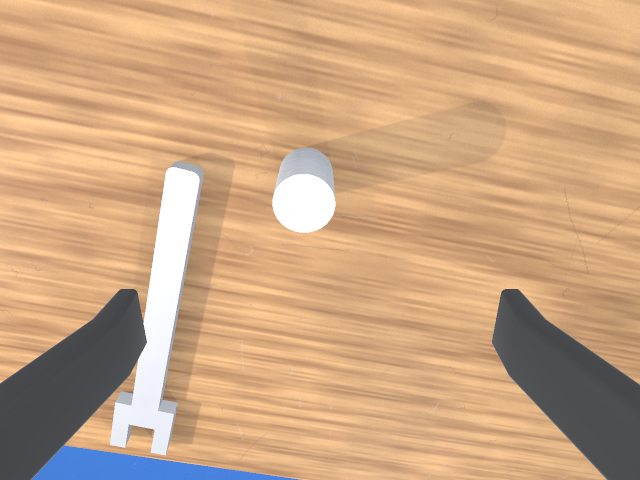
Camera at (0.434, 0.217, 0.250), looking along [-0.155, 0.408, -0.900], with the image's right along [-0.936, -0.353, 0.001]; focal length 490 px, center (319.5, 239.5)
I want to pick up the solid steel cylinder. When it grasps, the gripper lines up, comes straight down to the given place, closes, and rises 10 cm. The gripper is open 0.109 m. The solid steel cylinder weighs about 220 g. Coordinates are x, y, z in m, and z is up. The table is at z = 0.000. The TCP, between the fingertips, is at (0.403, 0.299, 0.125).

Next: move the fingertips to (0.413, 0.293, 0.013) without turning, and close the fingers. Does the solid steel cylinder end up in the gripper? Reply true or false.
true

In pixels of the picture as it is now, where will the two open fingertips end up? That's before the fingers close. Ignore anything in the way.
(198, 175) and (413, 175)

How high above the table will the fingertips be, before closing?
0.013 m

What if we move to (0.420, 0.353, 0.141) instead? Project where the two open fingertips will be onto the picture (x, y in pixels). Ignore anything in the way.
(39, 462) and (382, 462)

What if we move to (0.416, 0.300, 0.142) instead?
(73, 340) and (472, 340)

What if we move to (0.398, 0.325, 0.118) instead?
(149, 369) and (465, 369)

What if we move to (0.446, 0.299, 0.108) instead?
(28, 249) and (363, 249)

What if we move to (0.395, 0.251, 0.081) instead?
(234, 146) and (544, 146)

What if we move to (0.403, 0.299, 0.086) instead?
(175, 259) and (462, 259)

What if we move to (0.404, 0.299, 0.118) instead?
(146, 302) and (486, 302)

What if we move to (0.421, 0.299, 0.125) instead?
(84, 300) and (444, 300)
